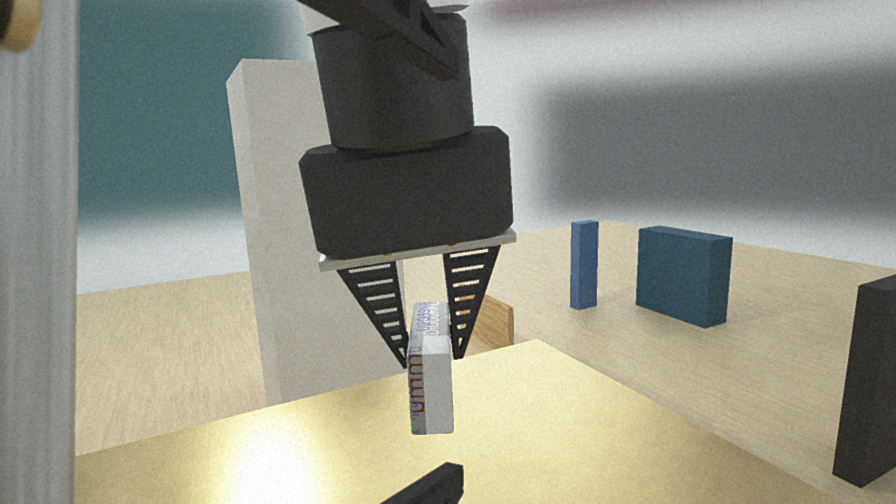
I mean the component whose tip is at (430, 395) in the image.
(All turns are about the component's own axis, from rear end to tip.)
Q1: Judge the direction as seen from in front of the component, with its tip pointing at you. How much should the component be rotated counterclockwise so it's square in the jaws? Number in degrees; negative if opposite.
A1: 5

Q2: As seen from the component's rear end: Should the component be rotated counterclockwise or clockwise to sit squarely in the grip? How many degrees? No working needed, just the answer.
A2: Clockwise, 5°

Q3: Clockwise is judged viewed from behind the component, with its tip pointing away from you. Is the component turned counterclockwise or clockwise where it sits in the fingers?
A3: Counterclockwise
